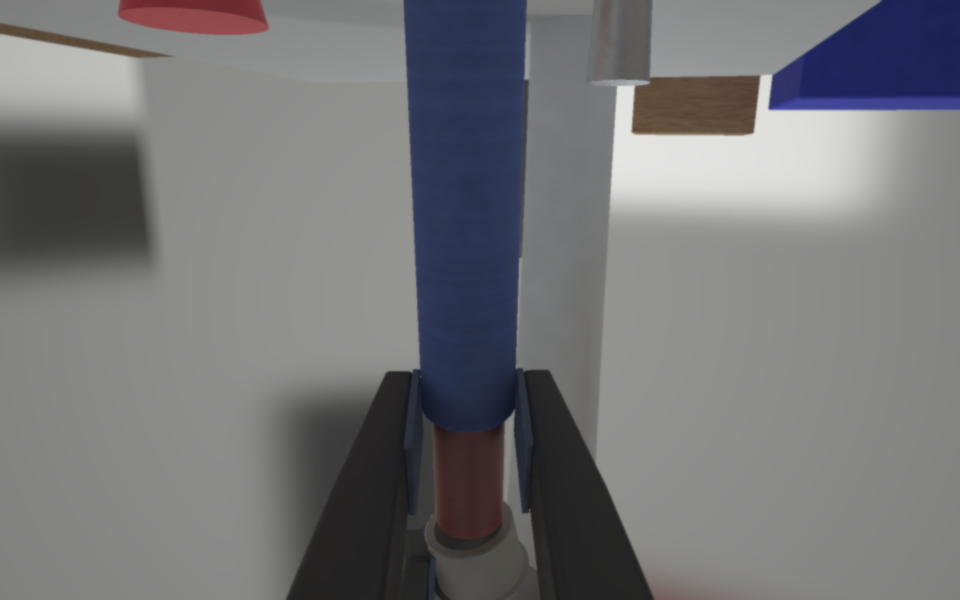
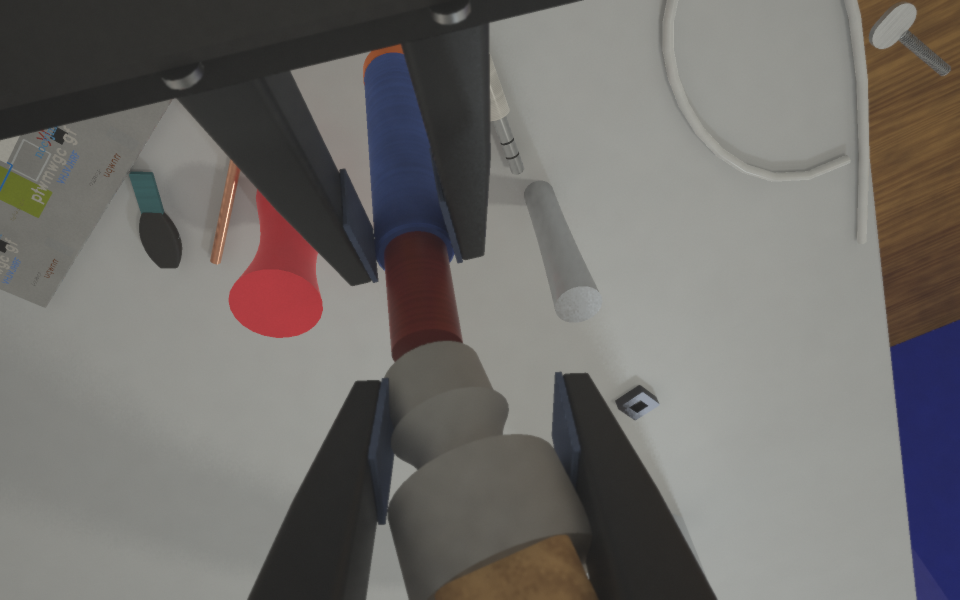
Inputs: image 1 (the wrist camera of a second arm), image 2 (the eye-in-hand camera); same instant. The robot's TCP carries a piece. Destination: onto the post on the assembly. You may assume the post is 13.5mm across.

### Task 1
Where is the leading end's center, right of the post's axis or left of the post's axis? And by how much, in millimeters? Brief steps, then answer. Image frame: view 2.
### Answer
Leading end at (431, 375), post at (427, 351)
Gap along the axis ≈ 4.3 mm
Pushed straight on, it lands at (429, 356)
Its miss has a component of 0.5 px right
Scale that way ≈ 5.38 px/mm
Offset = 0.5 / 5.38 = 0.1 mm
So: Right, 0.1 mm

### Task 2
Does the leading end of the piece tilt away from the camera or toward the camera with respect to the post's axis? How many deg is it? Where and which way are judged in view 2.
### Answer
Away, 5°

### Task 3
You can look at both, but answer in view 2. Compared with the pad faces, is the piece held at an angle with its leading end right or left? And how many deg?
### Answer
Left, 18°

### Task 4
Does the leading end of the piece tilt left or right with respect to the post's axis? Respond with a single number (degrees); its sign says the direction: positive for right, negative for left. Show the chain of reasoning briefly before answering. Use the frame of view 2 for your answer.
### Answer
Leading end at (431, 375)
30 mm back along its center line: (488, 524)
If it were straight, that would be at (452, 541)
The difference has a component of 37.5 px right
At about 6.63 px/mm, that's 37.5 / 6.63 = 5.7 mm
Its rear end leans asin(5.7 / 30) = 11° that way, so its leading end points left
So: -11

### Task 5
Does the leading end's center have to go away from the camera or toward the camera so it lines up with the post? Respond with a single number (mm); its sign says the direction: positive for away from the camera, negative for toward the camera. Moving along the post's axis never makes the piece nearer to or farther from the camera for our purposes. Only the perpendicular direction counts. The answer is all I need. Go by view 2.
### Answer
-1.7
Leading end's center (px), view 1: (468, 523)
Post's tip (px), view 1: (469, 513)
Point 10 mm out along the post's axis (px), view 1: (469, 550)
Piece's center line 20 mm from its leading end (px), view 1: (487, 595)
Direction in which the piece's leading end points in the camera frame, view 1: [-0.20, -0.91, -0.35]
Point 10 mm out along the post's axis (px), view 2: (433, 397)
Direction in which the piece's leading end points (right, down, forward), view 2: [-0.34, -0.66, 0.67]
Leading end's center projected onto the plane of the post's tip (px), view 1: (468, 507)
